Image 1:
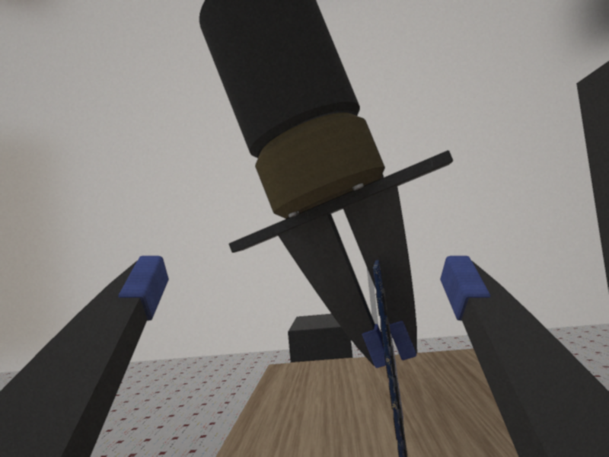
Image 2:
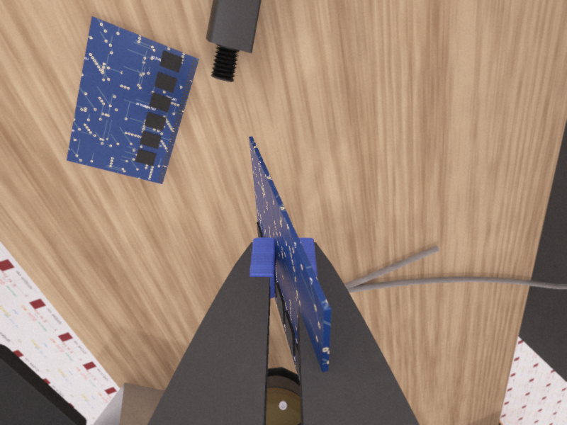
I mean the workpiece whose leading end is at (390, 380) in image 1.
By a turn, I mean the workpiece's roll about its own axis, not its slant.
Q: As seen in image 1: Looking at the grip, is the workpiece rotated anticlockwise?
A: No

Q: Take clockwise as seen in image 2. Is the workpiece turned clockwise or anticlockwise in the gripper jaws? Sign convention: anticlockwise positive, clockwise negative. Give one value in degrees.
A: 14

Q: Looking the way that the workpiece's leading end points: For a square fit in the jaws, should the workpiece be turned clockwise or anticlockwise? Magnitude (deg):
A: Clockwise, 14°

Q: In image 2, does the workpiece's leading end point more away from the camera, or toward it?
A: Away
